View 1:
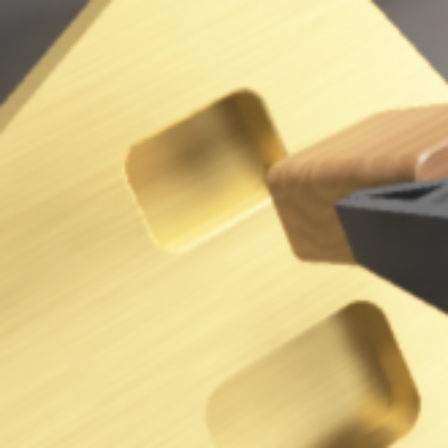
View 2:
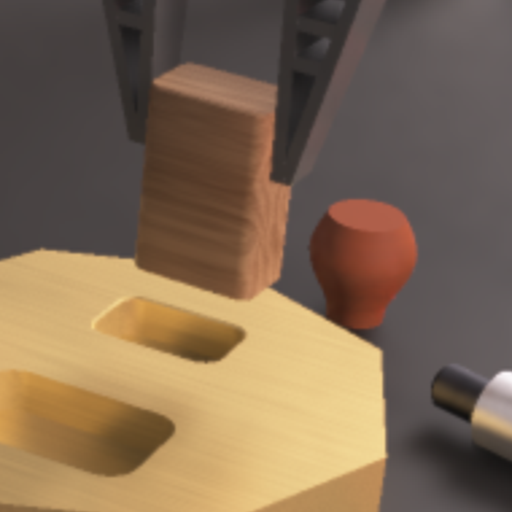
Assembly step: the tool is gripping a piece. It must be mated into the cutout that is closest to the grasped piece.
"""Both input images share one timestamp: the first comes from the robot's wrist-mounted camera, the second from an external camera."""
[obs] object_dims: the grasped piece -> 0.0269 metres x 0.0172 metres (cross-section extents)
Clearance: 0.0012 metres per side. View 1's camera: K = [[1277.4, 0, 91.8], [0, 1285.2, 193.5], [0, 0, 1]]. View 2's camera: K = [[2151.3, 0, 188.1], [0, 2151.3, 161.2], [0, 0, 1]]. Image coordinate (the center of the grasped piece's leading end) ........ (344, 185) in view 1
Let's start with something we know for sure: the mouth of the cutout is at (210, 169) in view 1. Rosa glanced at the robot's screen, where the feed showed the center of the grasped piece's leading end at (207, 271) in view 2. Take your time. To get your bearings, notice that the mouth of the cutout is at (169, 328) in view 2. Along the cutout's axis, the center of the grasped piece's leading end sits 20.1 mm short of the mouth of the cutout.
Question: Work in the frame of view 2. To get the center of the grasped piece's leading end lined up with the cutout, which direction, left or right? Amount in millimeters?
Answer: 7 mm left
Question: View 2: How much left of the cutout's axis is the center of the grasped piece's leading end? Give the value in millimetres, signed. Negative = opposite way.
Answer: -7
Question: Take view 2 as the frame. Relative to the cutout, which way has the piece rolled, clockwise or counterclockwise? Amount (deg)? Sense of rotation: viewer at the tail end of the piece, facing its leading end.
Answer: 2 degrees clockwise
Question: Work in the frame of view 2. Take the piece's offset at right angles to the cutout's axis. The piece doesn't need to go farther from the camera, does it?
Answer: Yes, it does.
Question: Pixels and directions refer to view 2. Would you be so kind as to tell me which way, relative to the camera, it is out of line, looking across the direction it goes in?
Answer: Toward the camera
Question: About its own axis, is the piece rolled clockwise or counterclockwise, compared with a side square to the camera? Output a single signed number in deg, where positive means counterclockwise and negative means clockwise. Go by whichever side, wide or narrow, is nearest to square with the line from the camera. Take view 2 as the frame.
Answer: -25
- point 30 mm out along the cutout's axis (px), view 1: (301, 163)
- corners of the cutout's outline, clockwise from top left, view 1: (117, 154), (254, 82), (298, 182), (164, 259)
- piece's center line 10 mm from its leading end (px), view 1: (379, 184)
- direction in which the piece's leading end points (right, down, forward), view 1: [-0.37, 0.01, 0.93]
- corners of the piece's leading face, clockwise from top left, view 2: (131, 267), (170, 240), (282, 275), (246, 303)
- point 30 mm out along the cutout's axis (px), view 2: (182, 198)
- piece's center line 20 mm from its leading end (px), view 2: (216, 180)
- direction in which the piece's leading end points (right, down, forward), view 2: [-0.09, 0.92, 0.38]
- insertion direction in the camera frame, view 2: [-0.09, 0.92, 0.38]
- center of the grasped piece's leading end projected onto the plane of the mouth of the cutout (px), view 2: (197, 359)
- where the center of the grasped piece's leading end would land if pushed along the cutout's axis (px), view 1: (280, 188)
